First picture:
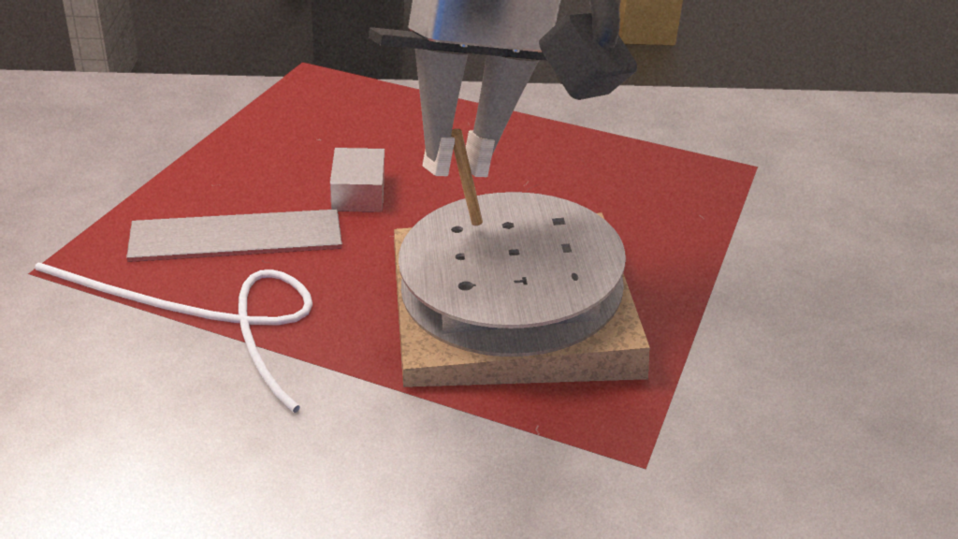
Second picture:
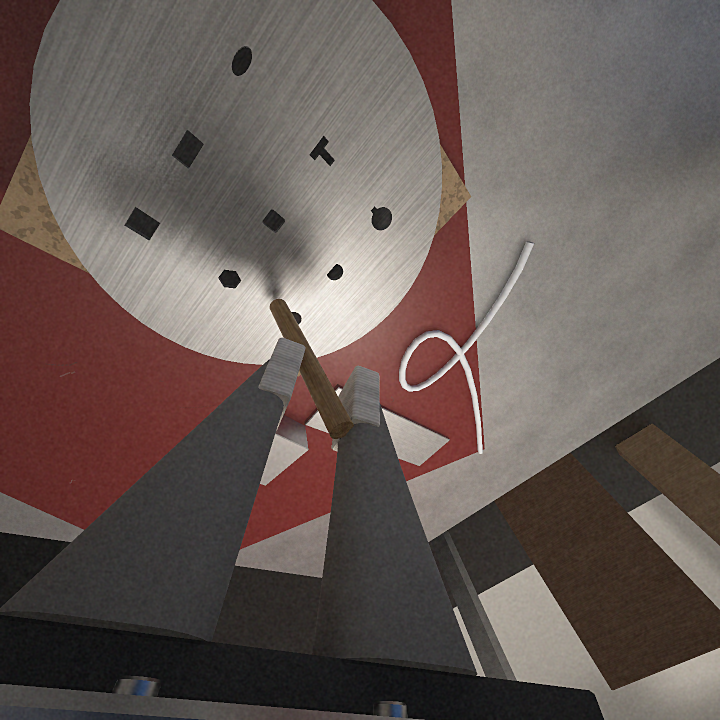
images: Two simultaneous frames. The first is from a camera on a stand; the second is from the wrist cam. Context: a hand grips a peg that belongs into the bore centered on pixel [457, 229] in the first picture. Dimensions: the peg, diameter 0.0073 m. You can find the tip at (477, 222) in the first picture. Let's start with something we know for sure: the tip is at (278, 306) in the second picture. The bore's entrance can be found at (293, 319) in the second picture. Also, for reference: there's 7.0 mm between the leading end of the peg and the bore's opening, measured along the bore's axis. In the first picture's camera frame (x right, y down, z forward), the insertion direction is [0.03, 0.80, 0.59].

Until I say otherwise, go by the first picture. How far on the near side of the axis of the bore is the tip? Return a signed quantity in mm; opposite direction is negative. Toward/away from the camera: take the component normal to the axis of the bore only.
3
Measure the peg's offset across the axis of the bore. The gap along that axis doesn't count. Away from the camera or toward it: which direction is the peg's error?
Toward the camera.
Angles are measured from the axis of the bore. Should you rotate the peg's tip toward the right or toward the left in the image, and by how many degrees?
Toward the left, 9°
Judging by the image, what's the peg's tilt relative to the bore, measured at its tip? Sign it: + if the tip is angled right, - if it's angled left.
9°
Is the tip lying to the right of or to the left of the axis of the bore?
Right
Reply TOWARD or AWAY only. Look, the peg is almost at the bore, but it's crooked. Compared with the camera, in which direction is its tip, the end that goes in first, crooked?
AWAY
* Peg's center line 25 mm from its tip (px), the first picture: (469, 190)
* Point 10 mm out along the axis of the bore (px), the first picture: (456, 216)
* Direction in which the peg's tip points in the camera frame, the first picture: [0.18, 0.74, 0.64]
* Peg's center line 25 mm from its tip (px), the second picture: (296, 341)
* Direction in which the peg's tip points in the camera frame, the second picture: [-0.44, -0.63, 0.64]
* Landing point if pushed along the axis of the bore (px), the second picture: (276, 298)
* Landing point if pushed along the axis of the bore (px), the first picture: (477, 231)
